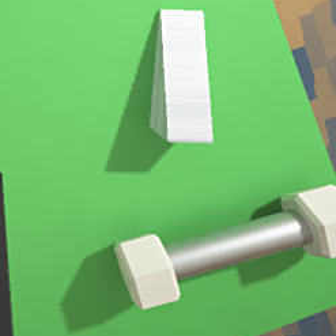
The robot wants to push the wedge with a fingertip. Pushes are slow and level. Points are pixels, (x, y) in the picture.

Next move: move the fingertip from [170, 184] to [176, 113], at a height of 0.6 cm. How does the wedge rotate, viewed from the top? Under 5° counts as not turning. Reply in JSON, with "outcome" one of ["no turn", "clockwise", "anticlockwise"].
{"outcome": "no turn"}
